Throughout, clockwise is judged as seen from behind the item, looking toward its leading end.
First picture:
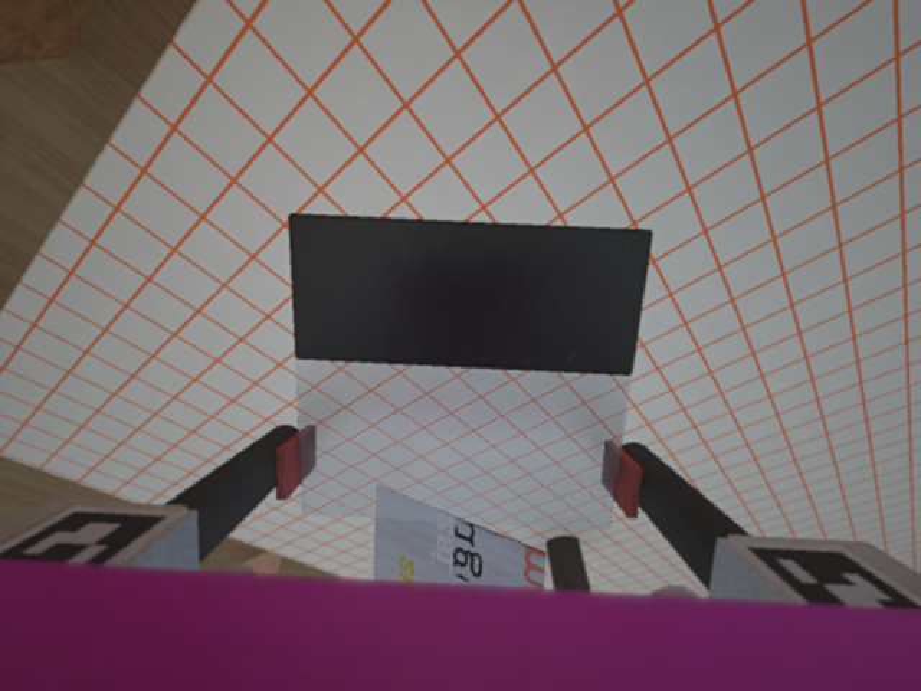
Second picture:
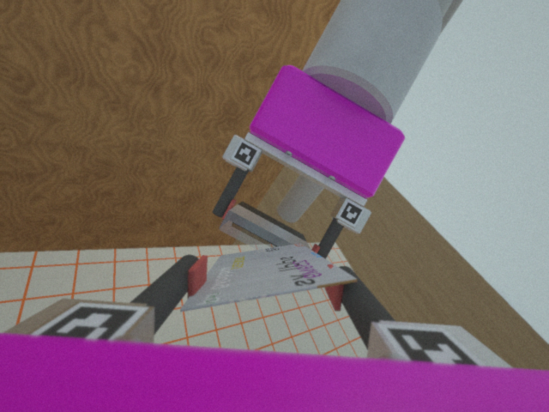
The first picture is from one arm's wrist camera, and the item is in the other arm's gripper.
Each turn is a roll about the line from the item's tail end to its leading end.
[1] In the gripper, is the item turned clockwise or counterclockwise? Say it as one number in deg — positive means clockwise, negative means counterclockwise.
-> -12
